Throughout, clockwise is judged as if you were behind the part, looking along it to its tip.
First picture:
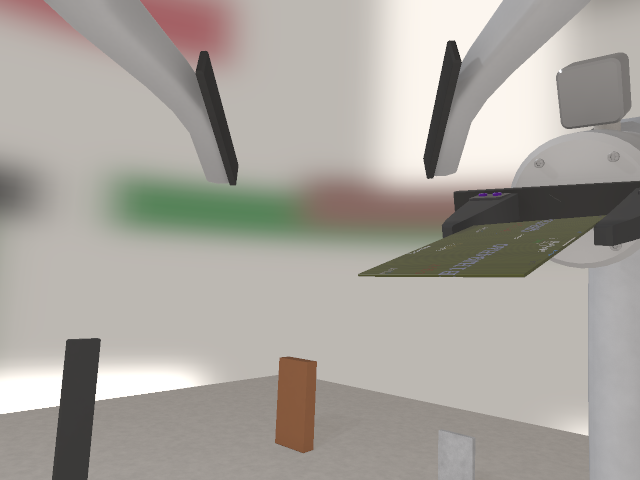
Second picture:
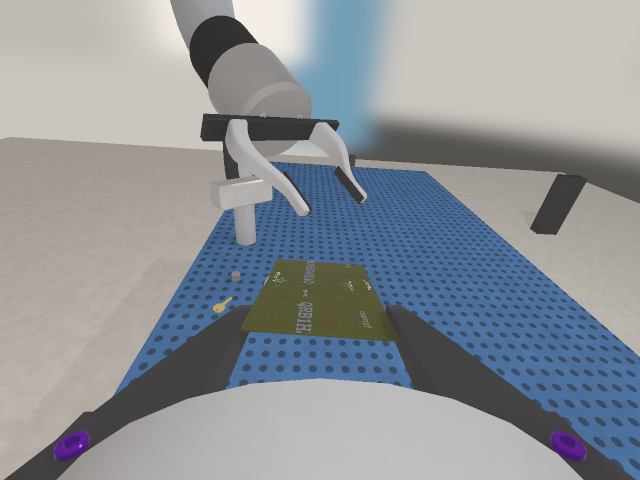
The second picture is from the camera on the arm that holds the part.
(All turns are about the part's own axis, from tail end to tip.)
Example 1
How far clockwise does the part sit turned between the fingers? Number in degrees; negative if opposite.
4.4
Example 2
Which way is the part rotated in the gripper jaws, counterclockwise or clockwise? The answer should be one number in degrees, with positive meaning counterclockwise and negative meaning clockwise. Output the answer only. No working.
-4.4
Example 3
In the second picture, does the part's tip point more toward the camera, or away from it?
Away
